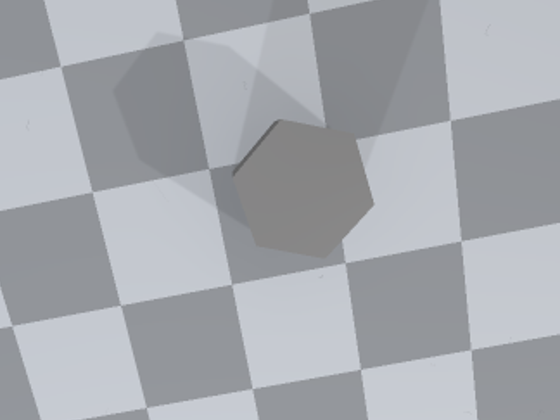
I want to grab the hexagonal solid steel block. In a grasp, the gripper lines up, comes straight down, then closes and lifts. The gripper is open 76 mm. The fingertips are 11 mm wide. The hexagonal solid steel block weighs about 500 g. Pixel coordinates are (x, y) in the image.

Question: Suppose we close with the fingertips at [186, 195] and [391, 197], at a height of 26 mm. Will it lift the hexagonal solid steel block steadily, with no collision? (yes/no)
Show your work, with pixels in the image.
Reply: Way in: clear.
The fingers overlap it by 12 mm from their tips.
Width at the pads: 48 mm
Once gripped, the pads press on it about 10° from head-on.
Weight: about 500 g
Center of mass: [298, 186], 4 mm horizontally from the middle of where it's gripped
The pads can hold that.
Answer: yes
